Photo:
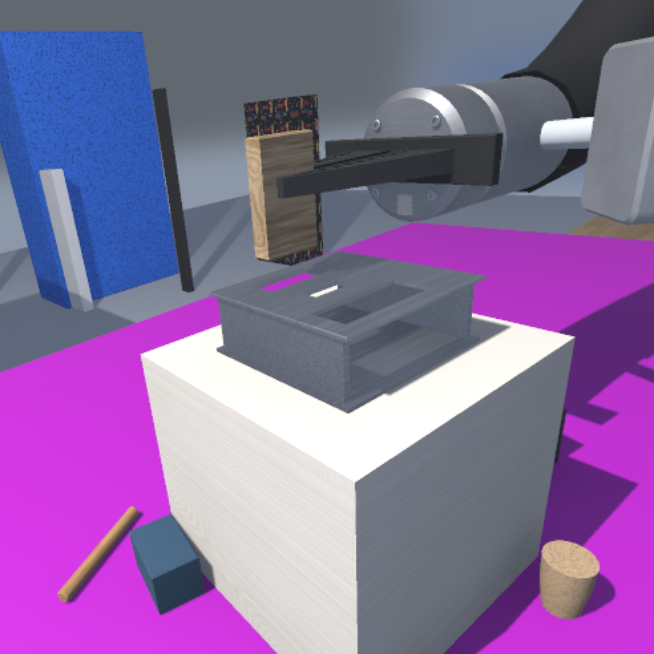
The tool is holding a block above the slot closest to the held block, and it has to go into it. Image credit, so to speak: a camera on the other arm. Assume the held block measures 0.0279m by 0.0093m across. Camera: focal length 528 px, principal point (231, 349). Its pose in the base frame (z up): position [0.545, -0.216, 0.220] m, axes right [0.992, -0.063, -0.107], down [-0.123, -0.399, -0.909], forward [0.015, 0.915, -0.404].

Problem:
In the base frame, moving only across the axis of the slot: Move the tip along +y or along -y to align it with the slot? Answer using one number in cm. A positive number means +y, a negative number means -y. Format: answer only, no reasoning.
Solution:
0.00

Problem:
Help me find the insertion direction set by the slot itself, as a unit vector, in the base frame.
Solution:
[0.00, 0.00, -1.00]

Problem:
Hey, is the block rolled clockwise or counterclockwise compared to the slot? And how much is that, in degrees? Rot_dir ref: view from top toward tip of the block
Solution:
1° clockwise

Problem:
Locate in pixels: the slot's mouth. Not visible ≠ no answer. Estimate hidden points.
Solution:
(288, 279)

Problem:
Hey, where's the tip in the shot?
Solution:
(286, 252)

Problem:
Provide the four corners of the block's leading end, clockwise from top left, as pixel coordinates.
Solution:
(258, 258), (303, 245), (314, 247), (269, 261)

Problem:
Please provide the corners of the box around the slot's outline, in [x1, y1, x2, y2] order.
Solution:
[256, 269, 319, 289]

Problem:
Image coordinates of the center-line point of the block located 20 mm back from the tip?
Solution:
(283, 206)

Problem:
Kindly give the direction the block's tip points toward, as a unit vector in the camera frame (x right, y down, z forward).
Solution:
[0.11, 0.91, 0.40]

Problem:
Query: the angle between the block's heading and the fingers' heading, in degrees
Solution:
90

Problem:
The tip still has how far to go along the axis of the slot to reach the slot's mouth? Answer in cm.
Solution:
1.21 cm

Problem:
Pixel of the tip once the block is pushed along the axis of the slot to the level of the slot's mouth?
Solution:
(288, 279)

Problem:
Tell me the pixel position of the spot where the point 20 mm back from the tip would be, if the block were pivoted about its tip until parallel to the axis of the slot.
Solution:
(283, 206)
